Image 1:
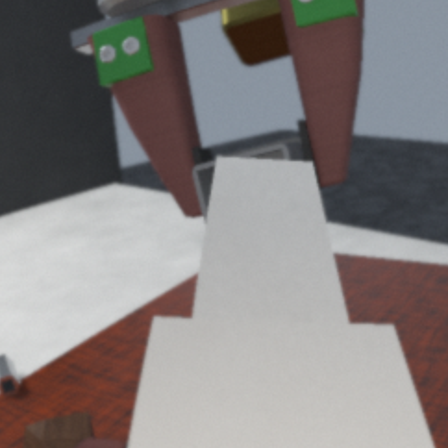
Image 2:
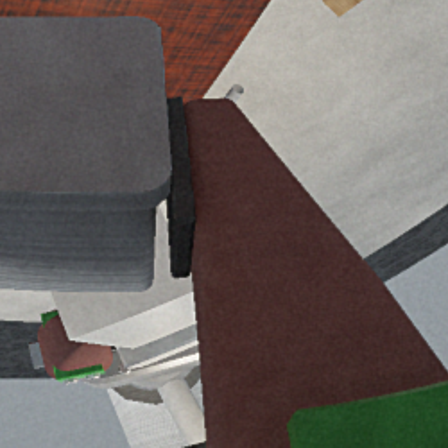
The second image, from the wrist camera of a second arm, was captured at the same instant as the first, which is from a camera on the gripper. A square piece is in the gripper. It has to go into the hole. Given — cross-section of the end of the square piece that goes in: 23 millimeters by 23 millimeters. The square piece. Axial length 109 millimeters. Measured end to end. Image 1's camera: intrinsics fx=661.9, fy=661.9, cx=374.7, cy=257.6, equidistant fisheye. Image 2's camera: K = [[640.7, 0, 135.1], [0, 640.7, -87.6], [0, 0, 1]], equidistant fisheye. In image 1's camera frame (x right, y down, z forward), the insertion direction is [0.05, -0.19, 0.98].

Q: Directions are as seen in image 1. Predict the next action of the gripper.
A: Swing the square piece's tail end 12° left and 17° up in the image, pivoting on its tip. Roll it 20° counterclockwise, as seen from its tail end. Move the square piece 6.3 mm left and 1.7 mm down in the image. Then guide it straight in.
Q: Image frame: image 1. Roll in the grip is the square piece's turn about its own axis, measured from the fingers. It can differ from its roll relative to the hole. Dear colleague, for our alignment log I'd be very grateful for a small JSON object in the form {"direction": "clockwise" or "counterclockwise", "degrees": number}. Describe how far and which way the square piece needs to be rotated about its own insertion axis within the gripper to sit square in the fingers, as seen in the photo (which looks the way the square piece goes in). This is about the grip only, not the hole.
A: {"direction": "counterclockwise", "degrees": 7}
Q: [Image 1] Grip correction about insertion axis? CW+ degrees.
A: -7°
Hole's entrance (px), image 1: (249, 204)
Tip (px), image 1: (261, 203)
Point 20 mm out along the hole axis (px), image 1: (229, 213)
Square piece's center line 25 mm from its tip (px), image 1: (262, 249)
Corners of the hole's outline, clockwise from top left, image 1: (196, 170), (282, 148), (303, 238), (218, 257)
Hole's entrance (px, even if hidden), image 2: (62, 215)
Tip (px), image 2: (108, 256)
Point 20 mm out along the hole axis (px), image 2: (72, 272)
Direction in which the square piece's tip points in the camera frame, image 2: [-0.14, -0.64, -0.76]
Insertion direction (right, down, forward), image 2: [0.00, -0.86, -0.51]
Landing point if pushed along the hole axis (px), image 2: (105, 216)
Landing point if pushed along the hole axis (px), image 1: (272, 197)
